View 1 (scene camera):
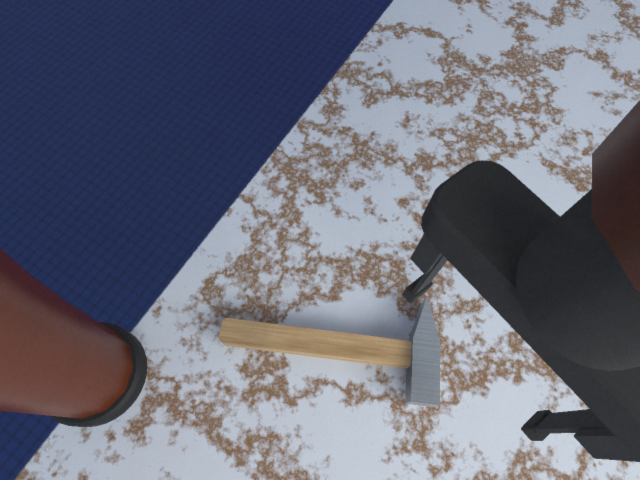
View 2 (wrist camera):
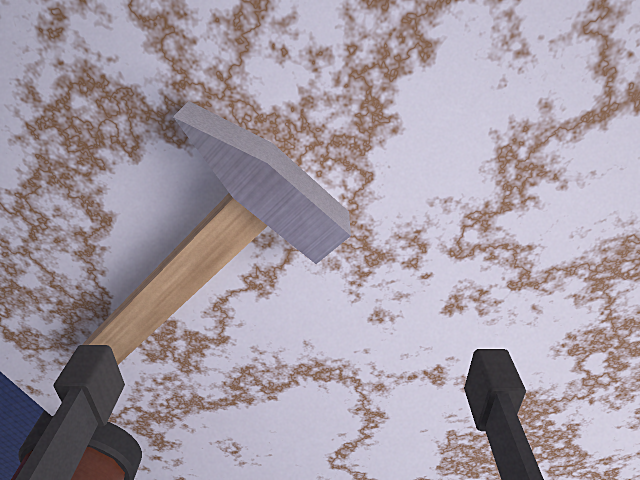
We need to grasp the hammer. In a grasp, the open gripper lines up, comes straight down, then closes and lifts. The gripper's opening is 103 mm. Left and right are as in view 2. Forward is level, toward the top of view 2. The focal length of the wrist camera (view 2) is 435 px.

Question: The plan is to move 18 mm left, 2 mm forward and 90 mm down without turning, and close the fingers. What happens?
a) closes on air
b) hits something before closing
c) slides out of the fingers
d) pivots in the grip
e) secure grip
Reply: a
